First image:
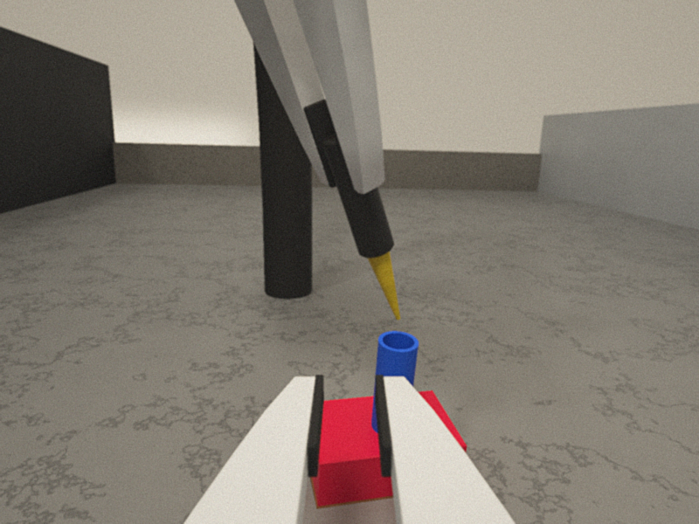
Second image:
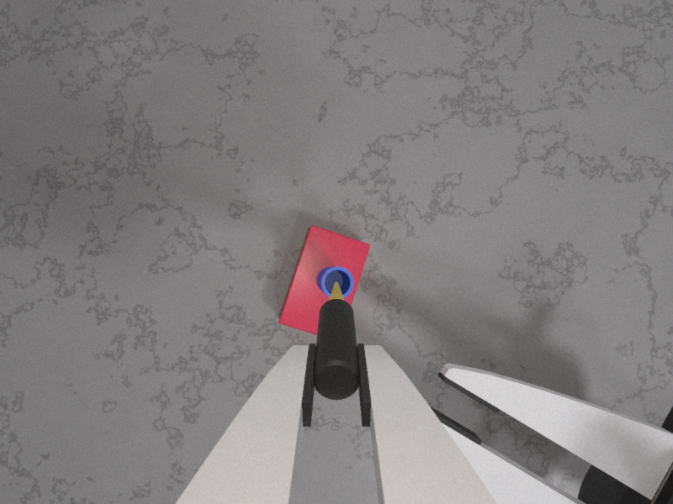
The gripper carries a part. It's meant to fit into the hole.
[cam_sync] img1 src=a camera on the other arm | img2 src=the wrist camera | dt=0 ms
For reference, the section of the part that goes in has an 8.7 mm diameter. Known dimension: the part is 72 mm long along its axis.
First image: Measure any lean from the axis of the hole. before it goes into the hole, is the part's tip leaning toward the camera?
no

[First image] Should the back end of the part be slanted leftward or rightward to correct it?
It should be slanted rightward.

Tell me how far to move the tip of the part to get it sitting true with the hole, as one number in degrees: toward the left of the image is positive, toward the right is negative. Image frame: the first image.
19°

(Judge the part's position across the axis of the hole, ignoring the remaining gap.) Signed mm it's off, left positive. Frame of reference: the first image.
0.9 mm

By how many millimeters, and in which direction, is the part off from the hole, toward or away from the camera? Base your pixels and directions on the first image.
1.2 mm away from the camera

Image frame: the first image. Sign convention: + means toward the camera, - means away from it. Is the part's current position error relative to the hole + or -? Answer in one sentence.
The error is -.
